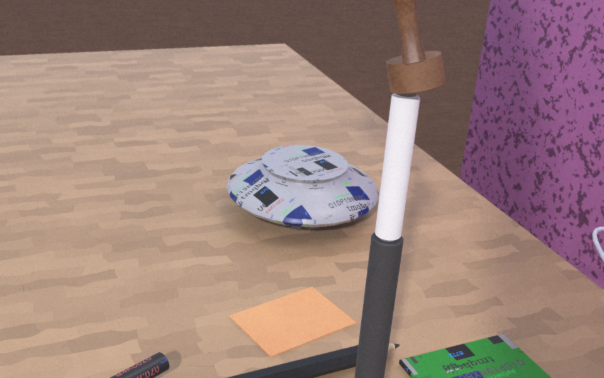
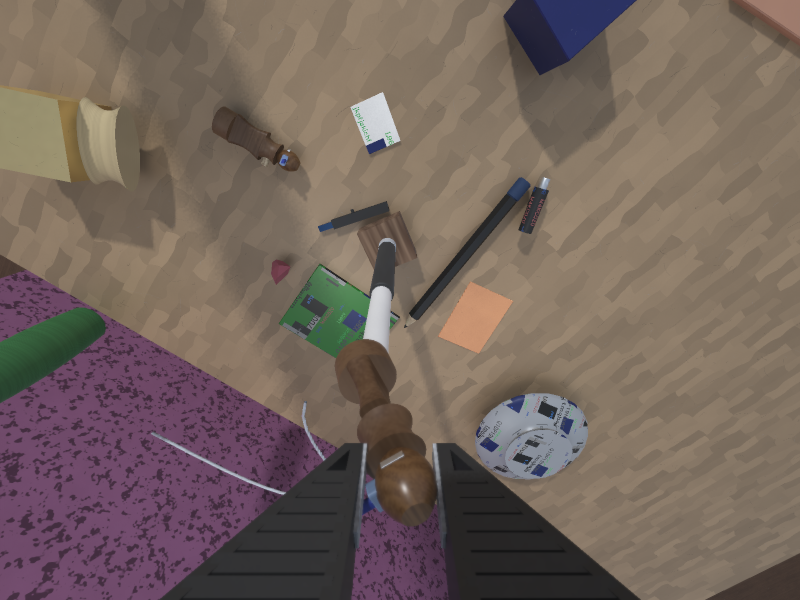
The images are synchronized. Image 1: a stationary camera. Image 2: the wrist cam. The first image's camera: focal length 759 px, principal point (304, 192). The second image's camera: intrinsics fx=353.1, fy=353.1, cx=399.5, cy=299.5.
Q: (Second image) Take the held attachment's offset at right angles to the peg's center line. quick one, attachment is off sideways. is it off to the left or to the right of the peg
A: to the left
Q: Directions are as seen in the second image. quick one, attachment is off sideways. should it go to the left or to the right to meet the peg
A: to the right
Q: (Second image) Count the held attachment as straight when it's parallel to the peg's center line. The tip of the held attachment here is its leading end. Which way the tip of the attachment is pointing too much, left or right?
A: It points too much to the left.
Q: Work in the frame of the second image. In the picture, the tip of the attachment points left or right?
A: left
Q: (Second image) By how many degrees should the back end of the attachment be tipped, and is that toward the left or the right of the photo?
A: 16°, toward the left.
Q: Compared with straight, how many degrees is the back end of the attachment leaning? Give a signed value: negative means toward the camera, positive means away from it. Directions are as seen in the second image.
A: -3°
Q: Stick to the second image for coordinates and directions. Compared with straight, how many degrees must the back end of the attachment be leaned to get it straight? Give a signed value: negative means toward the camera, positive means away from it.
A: +3°
